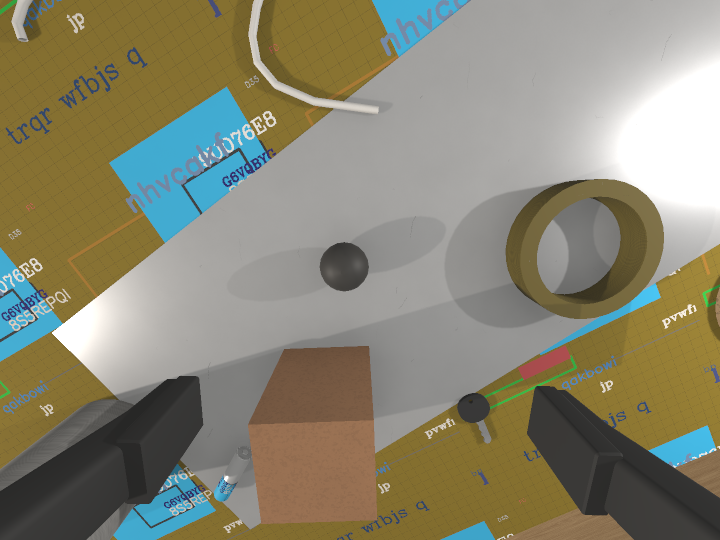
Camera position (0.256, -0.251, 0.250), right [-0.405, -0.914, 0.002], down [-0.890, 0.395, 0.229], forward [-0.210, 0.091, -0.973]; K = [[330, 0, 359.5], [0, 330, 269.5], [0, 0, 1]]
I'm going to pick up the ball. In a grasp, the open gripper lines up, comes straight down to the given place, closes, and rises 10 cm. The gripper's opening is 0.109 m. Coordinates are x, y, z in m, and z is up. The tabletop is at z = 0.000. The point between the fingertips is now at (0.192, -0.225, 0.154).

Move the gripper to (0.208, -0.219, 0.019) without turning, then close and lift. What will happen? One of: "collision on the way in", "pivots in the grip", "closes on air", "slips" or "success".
success

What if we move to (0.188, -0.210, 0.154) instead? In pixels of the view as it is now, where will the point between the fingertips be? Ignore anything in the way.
(330, 430)

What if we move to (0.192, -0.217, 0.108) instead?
(349, 350)
